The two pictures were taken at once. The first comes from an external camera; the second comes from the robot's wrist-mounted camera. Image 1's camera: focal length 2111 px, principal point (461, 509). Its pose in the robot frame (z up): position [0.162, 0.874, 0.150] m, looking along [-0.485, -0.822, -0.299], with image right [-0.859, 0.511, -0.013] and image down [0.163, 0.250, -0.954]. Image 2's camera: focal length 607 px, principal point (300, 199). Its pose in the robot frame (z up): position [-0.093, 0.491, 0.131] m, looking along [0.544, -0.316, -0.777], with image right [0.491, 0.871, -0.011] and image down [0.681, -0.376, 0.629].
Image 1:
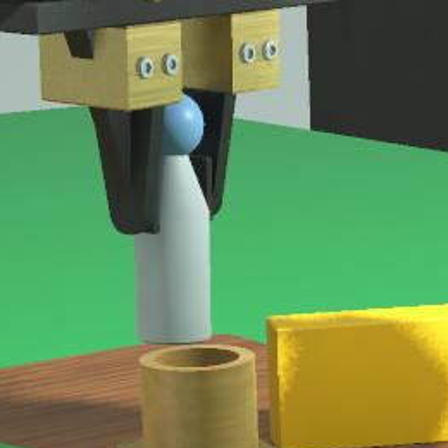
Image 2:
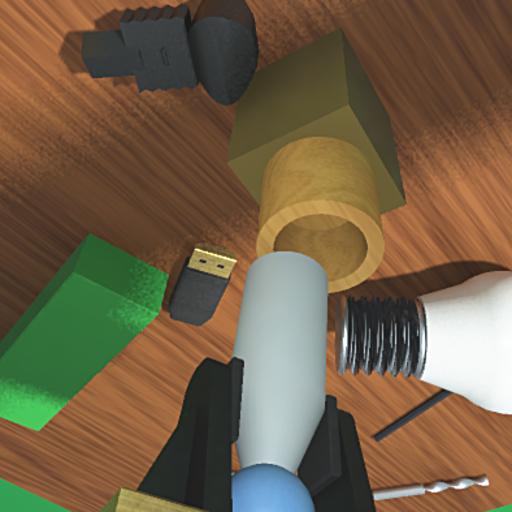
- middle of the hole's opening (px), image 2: (320, 249)
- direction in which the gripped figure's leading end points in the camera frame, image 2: [0.05, -0.60, 0.79]
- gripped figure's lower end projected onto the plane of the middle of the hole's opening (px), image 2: (287, 269)
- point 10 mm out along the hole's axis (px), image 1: (194, 313)
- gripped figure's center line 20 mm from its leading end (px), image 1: (172, 249)
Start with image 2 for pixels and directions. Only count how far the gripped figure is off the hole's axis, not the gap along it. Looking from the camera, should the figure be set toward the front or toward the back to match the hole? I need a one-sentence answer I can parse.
It should be set toward the front.
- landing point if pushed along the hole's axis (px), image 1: (174, 351)
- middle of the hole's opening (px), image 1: (197, 357)
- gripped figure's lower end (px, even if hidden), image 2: (287, 280)
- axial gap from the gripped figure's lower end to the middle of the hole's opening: 2.8 mm
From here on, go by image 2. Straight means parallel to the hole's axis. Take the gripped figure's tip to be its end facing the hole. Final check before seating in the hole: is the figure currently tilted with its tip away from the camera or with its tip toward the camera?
It is tilted with its tip 2° away from the camera.
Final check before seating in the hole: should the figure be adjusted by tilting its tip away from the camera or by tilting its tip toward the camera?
It should be adjusted by tilting its tip 2° toward the camera.
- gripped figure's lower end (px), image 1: (173, 338)
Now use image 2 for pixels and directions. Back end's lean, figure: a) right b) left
b
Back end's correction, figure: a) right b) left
a
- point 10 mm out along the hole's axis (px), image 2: (321, 287)
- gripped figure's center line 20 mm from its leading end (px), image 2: (279, 361)
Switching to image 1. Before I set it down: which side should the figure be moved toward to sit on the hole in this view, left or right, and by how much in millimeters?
Right, 4.9 millimeters
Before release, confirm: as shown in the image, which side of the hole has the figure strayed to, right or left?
Left
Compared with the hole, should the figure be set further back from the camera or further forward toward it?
Further forward
